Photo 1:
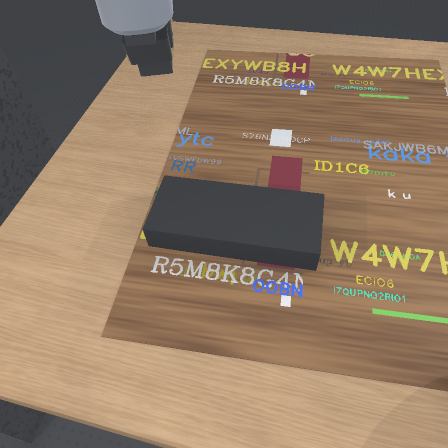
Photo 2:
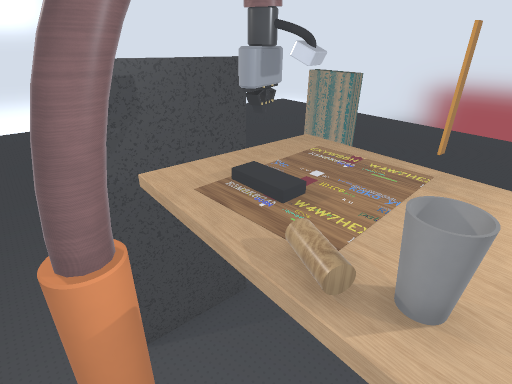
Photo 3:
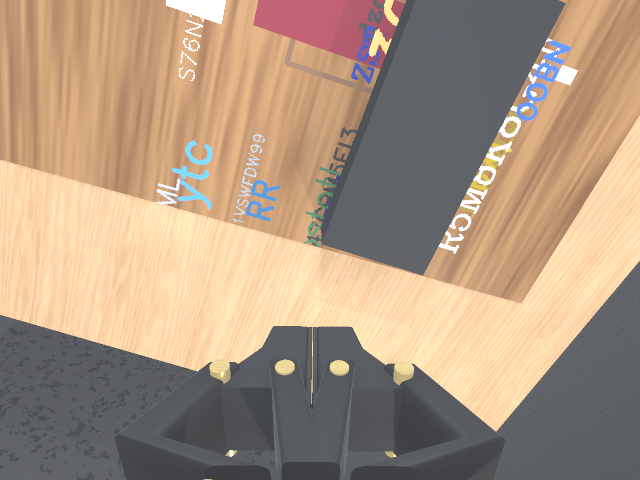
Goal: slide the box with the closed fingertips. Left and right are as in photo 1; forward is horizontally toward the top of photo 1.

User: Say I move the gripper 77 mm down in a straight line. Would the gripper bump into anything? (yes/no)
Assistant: no
